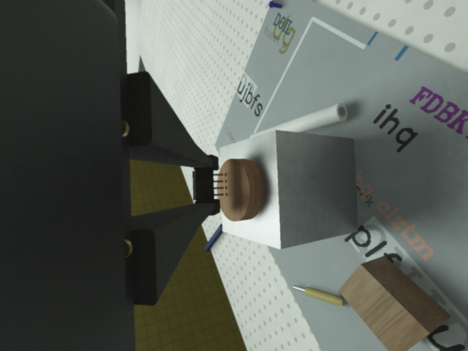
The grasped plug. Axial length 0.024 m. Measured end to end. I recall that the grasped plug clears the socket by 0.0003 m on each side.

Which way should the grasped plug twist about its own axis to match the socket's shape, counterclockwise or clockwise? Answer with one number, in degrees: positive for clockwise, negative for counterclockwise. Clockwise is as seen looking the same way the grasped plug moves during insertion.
0.0
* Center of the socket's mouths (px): (226, 184)
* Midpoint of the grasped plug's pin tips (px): (223, 184)
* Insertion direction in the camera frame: [0.86, -0.02, 0.51]
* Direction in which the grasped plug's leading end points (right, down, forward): [0.86, -0.02, 0.51]
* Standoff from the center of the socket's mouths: 2.8 mm
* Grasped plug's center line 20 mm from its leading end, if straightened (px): (198, 185)
